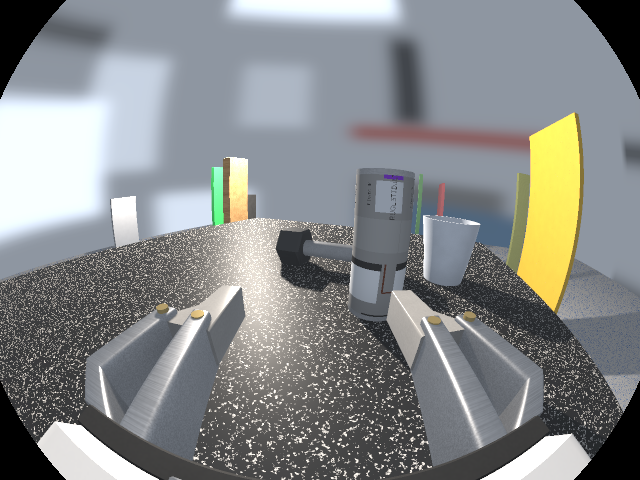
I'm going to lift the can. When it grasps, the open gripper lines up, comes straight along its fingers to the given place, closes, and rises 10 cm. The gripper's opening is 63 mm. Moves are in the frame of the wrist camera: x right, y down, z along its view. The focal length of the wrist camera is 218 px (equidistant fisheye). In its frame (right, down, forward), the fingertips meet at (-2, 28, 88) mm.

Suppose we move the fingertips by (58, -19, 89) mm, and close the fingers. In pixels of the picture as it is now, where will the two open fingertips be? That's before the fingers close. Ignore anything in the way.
(350, 249) and (419, 251)

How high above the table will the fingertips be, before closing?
67 mm

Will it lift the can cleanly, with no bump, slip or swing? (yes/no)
no
